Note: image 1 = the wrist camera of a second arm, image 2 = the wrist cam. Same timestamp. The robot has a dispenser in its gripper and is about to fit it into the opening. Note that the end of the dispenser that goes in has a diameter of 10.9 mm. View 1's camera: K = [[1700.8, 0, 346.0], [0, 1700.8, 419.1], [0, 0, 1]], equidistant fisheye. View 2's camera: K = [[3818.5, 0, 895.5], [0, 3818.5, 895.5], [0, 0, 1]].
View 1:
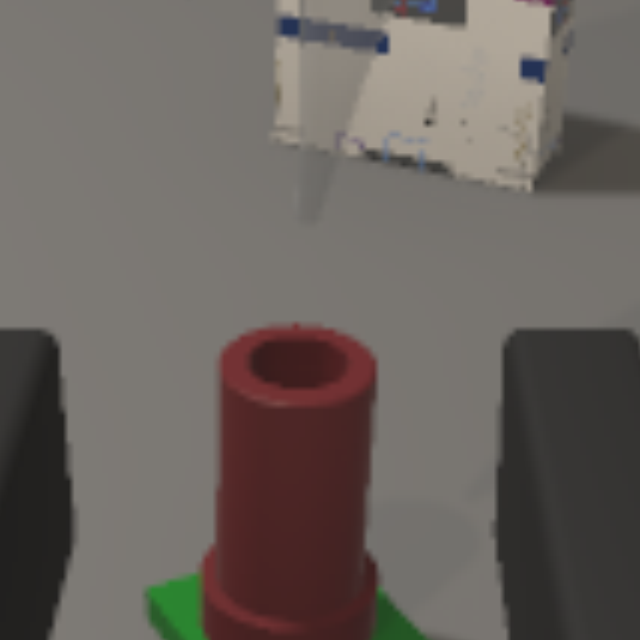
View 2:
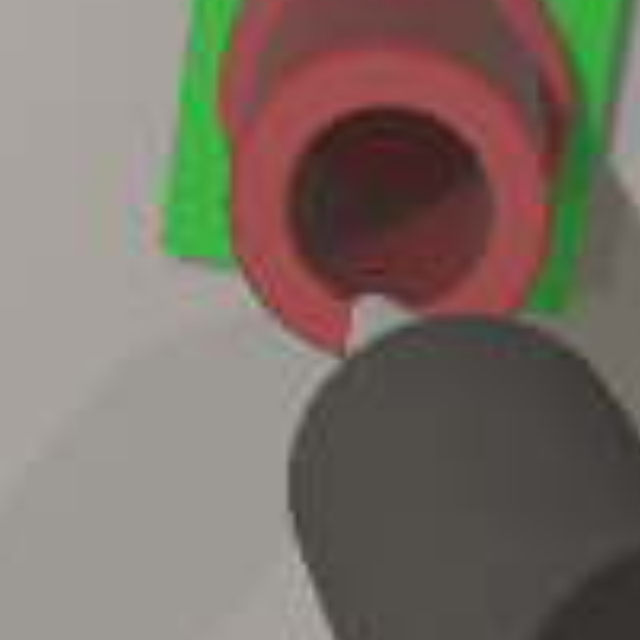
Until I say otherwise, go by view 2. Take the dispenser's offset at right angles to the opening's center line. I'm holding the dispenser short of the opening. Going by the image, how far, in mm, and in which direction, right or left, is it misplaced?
0.8 mm, left
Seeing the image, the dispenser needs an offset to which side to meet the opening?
The right
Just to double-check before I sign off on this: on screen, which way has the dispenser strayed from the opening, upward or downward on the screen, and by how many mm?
Downward, 1.3 mm
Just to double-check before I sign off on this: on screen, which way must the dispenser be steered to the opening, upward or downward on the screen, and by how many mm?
Upward, 1.3 mm
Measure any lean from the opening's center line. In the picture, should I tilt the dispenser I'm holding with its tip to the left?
No
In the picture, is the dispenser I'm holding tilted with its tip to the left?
Yes
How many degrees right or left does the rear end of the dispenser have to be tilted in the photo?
8° left.
